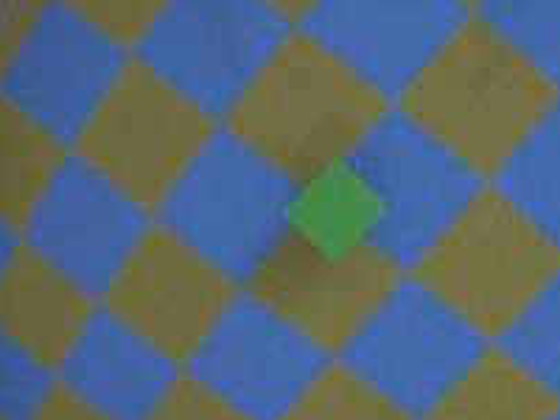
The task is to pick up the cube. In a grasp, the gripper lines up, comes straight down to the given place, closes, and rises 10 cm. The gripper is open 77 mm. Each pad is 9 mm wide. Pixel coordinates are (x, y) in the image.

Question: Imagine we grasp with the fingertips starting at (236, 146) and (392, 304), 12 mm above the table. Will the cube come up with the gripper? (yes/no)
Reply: yes
